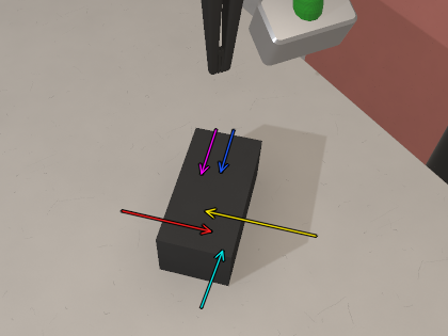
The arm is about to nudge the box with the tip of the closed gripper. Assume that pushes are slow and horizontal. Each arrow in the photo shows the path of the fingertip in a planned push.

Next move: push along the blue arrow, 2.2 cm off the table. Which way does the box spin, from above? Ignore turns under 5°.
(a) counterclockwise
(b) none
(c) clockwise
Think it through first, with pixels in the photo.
The push goes from (233, 130) to (220, 171).
In the photo, it goes mostly down.
The center of mass is at (211, 204).
The push's line passes through the center of mass.
Pushing down, through the center of mass, slides it with almost no turn.
Answer: b
